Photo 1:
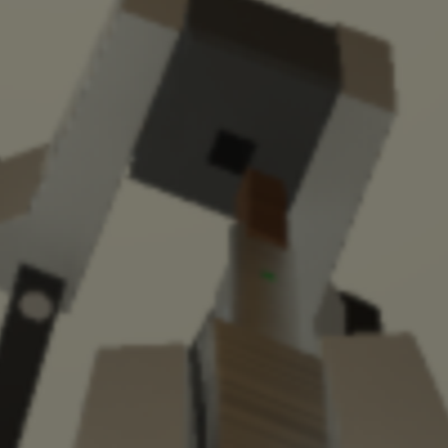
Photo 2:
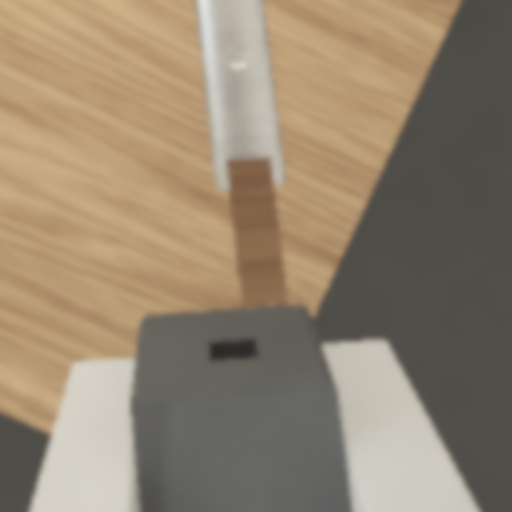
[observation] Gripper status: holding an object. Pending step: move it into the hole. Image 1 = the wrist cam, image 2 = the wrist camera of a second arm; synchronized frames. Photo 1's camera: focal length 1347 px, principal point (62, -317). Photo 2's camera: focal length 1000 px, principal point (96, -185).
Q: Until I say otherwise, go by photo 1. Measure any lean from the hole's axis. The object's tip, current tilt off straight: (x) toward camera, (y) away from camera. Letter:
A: y

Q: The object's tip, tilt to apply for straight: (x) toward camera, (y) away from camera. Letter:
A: x

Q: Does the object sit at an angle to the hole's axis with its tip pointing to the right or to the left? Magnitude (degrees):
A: Left, 1 degree

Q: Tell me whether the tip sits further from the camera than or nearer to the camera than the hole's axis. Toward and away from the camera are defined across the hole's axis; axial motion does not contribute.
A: Further

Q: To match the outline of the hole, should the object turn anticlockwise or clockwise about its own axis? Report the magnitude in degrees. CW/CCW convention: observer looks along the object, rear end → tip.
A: Can't tell exactly from this view: somewhere between 21 degrees clockwise and 10 degrees anticlockwise. I'd look again from closer, or from another side.

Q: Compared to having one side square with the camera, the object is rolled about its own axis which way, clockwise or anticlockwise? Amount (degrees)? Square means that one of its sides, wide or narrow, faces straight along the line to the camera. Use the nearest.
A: Hard to tell from this view: probably between 28 degrees clockwise and 2 degrees anticlockwise. I'd look again from closer, or from another side.

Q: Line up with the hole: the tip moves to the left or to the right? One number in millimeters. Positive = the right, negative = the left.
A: -3.6

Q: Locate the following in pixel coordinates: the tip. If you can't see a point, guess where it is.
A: (259, 190)

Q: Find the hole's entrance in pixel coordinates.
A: (231, 152)

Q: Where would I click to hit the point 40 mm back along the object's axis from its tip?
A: (266, 399)

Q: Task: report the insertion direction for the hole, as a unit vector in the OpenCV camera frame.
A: [0.15, -0.19, 0.97]

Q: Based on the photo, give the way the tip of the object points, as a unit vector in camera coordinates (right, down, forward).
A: [0.13, -0.12, 0.98]

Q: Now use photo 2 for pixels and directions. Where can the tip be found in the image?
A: (264, 299)

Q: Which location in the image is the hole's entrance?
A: (232, 349)

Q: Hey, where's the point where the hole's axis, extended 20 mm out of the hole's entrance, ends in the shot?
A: (211, 159)

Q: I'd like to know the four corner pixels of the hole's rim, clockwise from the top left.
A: (208, 342), (255, 338), (258, 357), (209, 361)

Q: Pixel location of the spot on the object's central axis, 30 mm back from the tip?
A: (230, 19)

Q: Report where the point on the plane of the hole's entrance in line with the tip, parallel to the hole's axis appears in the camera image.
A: (270, 349)

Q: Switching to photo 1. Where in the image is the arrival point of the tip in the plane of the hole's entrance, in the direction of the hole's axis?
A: (259, 168)

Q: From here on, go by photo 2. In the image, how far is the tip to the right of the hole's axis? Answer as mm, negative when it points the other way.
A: 4.0

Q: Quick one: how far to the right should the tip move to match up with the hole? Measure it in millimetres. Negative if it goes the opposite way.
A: -4.0
